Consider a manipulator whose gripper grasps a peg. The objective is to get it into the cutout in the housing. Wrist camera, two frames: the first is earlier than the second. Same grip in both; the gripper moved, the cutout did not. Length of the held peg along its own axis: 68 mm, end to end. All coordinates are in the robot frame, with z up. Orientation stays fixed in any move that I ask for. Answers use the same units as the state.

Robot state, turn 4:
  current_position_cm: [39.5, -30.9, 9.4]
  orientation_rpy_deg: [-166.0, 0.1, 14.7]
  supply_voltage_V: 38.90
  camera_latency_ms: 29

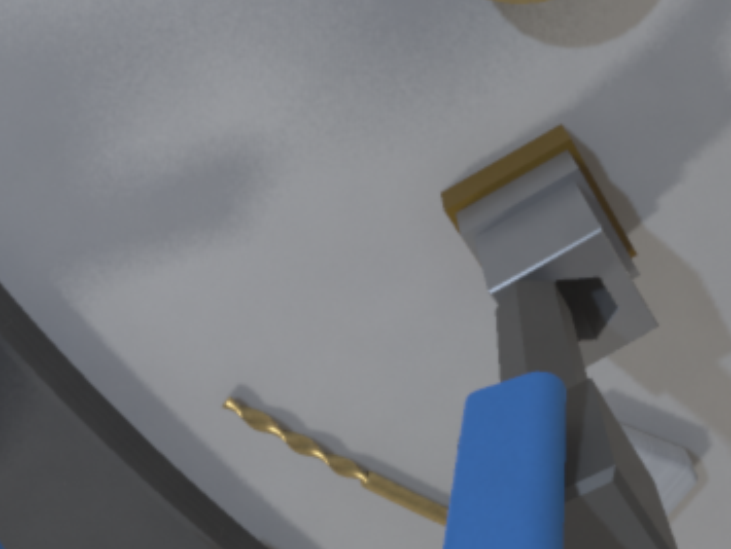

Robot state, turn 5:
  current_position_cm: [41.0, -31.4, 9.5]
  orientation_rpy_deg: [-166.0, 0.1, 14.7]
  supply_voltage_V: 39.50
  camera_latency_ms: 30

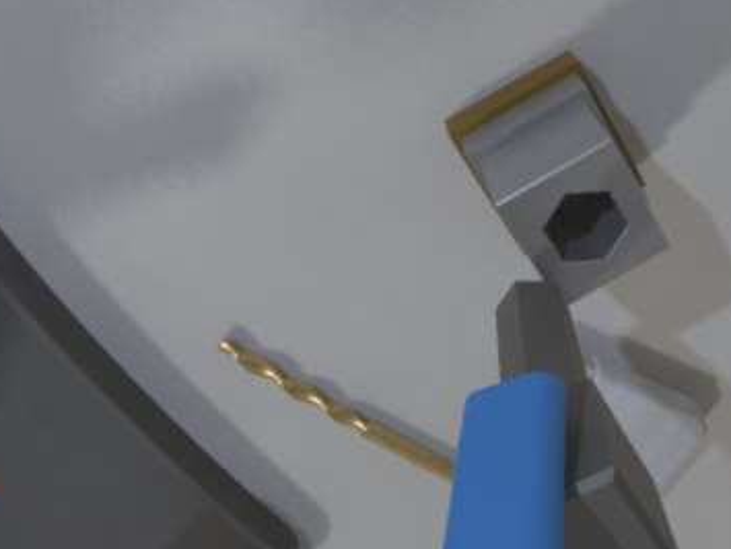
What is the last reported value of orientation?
[-166.0, 0.1, 14.7]

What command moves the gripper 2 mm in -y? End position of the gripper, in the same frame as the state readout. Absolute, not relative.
[41.0, -31.6, 9.5]
